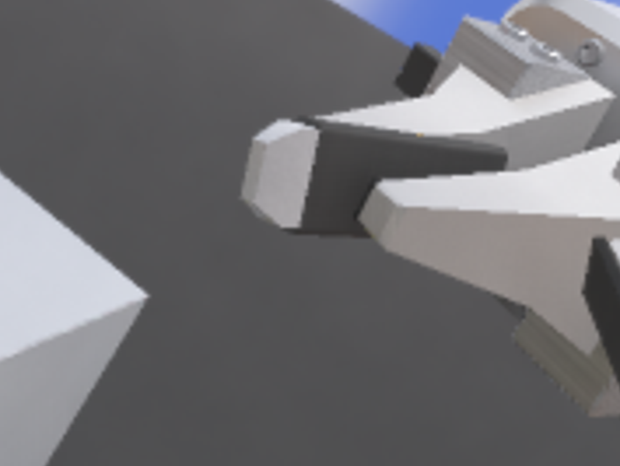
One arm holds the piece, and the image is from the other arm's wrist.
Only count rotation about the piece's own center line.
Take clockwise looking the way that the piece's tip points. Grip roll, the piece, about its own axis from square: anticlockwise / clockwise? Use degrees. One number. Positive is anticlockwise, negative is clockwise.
-19

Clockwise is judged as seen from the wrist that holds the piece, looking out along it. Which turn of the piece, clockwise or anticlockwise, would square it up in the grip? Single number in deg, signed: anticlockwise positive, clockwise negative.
19
